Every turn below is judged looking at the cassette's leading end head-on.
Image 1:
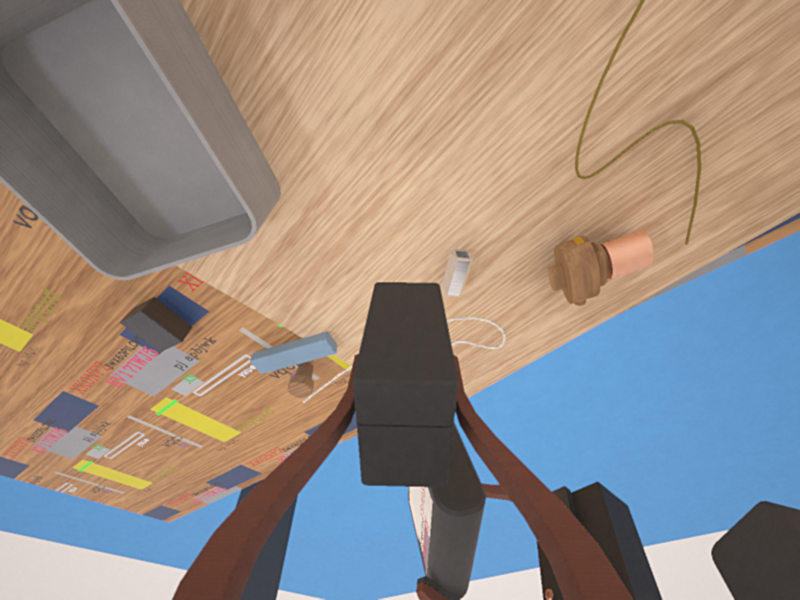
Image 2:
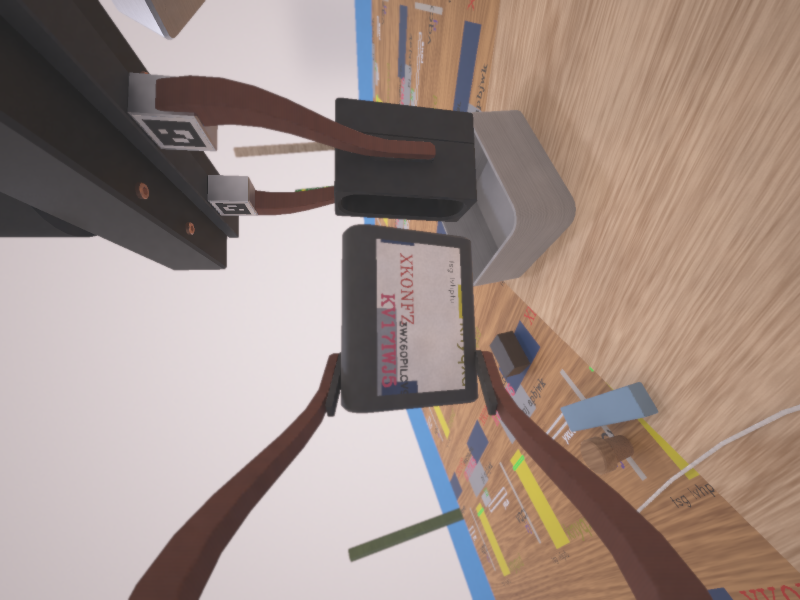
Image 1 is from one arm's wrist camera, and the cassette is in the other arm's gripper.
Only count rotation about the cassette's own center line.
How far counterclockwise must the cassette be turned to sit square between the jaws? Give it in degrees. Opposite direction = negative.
-25
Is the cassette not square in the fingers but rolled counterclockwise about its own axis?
Yes
